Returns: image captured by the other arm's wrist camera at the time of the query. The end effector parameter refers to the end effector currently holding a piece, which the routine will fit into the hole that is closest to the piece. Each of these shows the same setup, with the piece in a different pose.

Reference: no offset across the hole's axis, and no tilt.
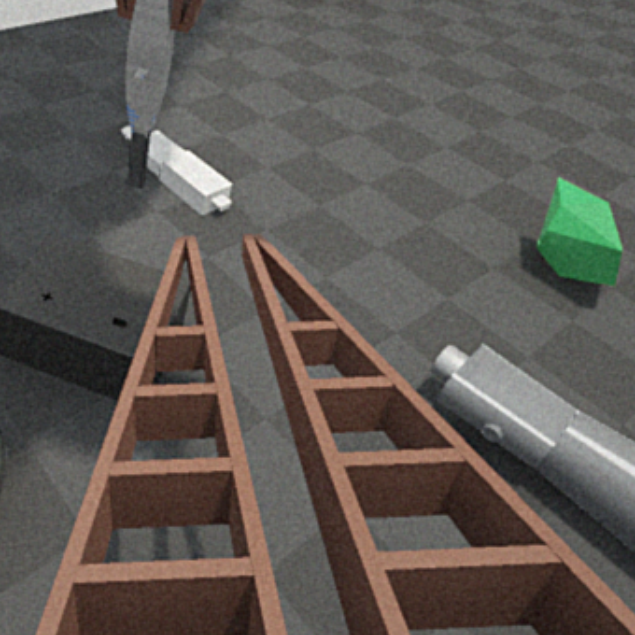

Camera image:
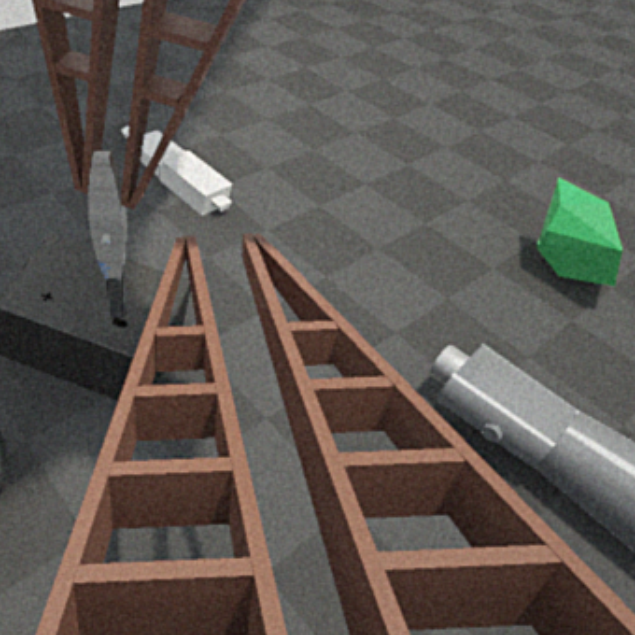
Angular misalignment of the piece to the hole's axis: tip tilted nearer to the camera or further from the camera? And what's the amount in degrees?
further, 1°
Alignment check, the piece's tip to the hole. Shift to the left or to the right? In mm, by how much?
right, 0.7 mm
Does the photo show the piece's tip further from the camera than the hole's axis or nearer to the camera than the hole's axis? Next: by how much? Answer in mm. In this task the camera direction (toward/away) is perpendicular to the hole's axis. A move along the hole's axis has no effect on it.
nearer, 3.0 mm
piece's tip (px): (117, 313)
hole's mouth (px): (119, 322)

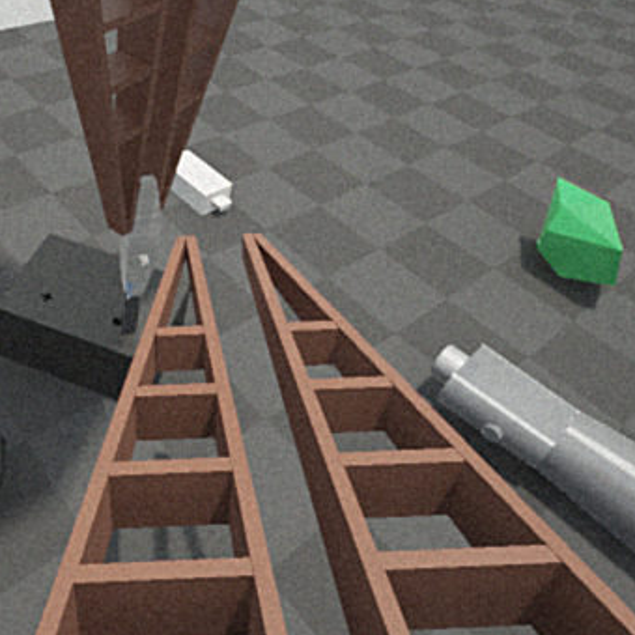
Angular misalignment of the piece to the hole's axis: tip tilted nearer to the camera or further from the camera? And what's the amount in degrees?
0°
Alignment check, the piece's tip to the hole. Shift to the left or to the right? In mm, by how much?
left, 2.4 mm
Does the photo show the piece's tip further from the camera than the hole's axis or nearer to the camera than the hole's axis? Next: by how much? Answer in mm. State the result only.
nearer, 2.4 mm
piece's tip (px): (128, 330)
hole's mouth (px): (119, 322)

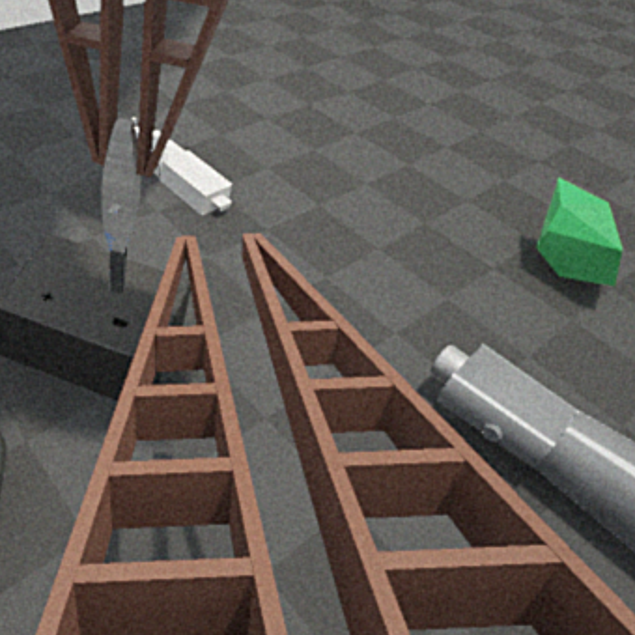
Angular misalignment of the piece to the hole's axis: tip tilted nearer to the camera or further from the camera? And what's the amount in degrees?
nearer, 1°
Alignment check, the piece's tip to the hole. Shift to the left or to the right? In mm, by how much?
right, 1.9 mm
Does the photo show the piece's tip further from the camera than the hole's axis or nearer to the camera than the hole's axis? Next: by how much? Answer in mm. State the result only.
further, 1.0 mm
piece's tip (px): (116, 289)
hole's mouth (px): (119, 322)

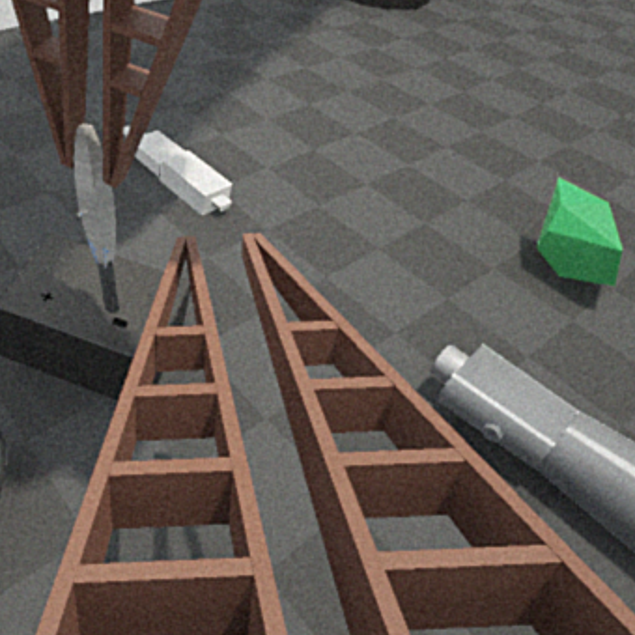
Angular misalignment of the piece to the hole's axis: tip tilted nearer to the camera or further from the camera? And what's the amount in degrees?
nearer, 15°
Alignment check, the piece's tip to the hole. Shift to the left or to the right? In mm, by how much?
right, 2.4 mm
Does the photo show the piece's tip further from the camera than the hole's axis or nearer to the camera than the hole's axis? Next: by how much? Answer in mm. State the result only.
nearer, 1.4 mm
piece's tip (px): (112, 309)
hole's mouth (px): (119, 322)

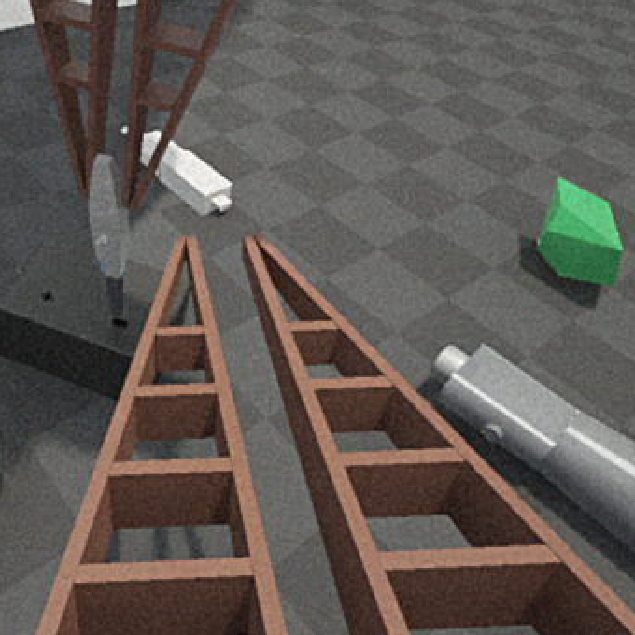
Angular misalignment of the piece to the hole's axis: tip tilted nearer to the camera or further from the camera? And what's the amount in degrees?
further, 1°
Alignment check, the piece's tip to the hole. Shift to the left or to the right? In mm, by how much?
right, 0.9 mm
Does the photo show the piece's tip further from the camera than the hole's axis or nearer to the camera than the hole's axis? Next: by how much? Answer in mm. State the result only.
further, 0.7 mm
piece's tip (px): (117, 312)
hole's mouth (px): (119, 322)

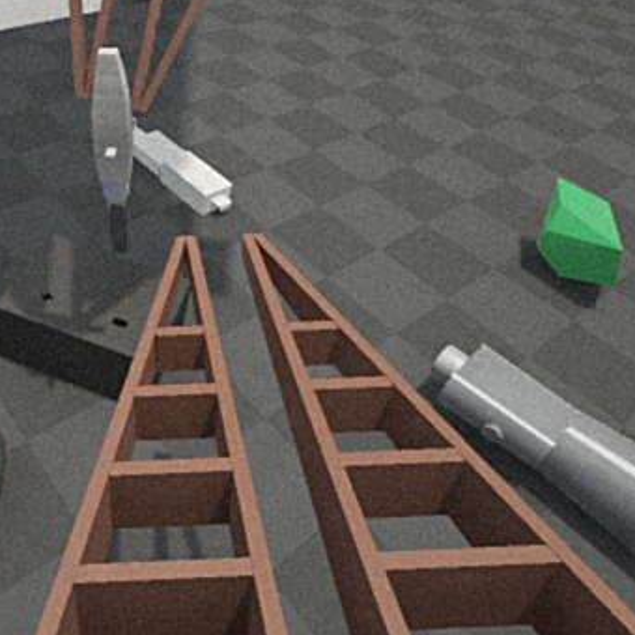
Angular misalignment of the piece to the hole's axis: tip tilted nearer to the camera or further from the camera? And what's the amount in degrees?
nearer, 1°
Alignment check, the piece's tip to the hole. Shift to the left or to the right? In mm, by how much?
right, 1.7 mm
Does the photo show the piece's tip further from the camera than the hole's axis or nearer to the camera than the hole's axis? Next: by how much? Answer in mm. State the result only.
nearer, 3.2 mm
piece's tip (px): (120, 249)
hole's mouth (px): (119, 322)

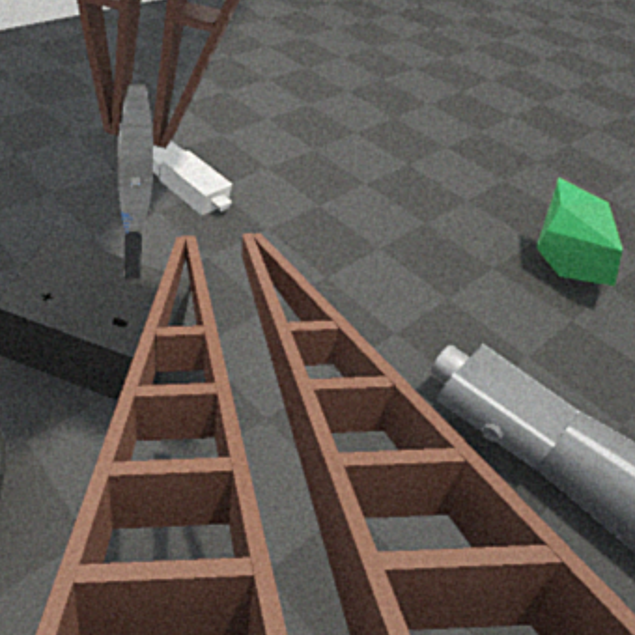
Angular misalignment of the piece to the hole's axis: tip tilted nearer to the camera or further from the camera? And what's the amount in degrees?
nearer, 5°
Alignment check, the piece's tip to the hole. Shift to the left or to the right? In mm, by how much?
left, 1.7 mm
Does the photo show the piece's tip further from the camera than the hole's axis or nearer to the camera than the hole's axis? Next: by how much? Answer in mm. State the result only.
nearer, 2.2 mm
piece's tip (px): (132, 276)
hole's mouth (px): (119, 322)
